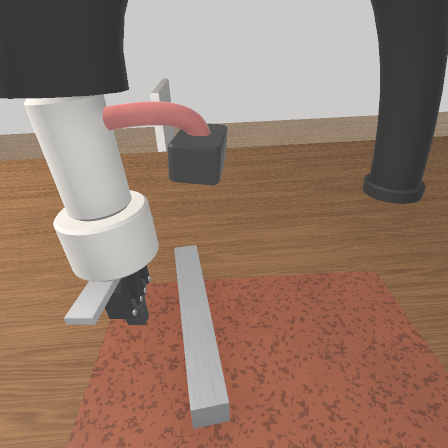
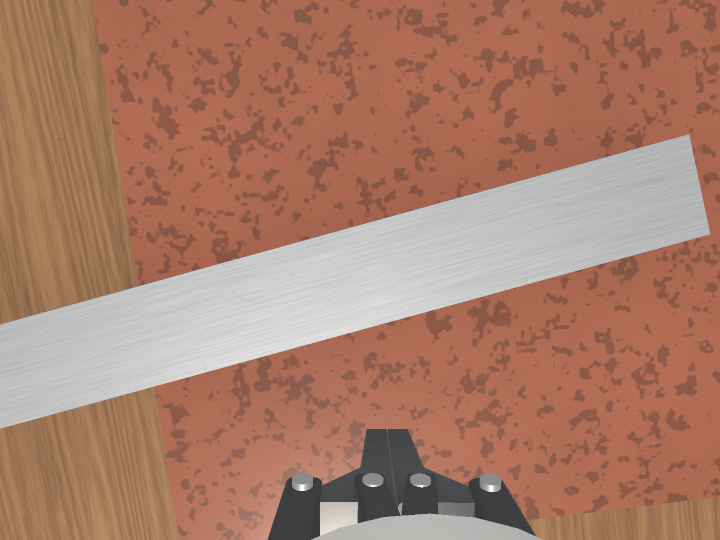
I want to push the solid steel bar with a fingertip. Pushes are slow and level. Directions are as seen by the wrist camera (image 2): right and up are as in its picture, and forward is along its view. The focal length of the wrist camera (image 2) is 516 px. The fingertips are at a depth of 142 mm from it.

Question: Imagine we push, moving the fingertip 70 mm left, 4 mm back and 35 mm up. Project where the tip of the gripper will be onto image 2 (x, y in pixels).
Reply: (125, 330)

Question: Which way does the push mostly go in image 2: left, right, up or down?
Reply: left

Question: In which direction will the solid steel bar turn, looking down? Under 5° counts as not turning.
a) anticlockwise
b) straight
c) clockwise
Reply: c
